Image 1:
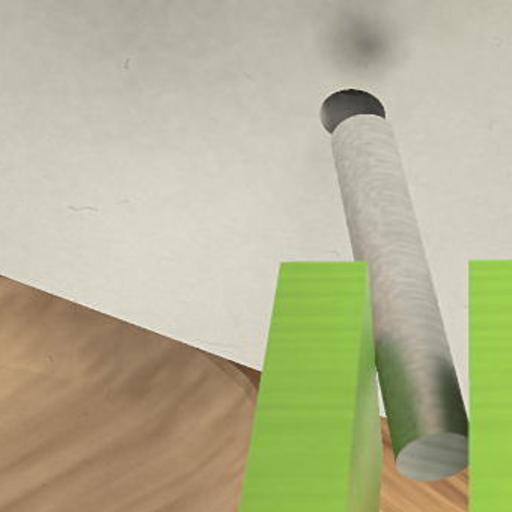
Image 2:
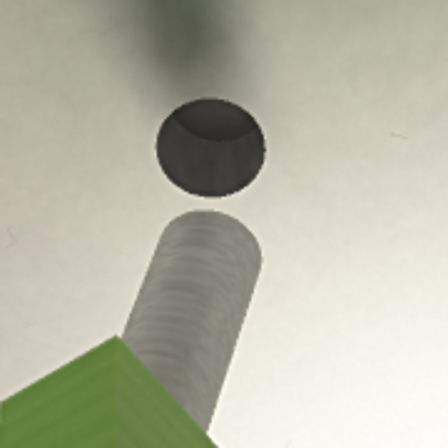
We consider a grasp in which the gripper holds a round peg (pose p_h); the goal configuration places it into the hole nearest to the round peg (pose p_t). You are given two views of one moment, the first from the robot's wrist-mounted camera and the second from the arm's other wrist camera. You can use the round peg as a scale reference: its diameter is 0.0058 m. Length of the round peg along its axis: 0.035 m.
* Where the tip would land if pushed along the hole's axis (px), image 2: (218, 194)
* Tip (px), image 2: (210, 254)
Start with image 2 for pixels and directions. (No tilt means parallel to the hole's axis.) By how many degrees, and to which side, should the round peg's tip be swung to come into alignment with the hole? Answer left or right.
7 degrees, left
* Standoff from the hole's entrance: 6.7 mm
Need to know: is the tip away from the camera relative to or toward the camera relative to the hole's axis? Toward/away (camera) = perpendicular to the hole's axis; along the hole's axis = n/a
Away
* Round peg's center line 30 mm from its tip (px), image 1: (423, 402)
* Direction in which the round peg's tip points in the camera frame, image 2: [0.25, -0.69, 0.68]
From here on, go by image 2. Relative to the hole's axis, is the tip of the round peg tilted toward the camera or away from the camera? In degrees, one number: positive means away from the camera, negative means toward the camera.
-6
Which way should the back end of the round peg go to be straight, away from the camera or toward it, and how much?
Toward the camera, 6 degrees.
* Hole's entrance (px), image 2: (210, 148)
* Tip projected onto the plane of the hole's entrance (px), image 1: (363, 92)
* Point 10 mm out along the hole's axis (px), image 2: (197, 238)
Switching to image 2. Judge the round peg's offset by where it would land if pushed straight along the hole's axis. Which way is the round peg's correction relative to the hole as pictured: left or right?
Left
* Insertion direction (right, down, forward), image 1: [-0.02, -0.77, 0.64]
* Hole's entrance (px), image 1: (352, 115)
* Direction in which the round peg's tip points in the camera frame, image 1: [-0.18, -0.76, 0.63]
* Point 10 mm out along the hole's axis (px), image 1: (350, 188)
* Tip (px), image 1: (362, 140)
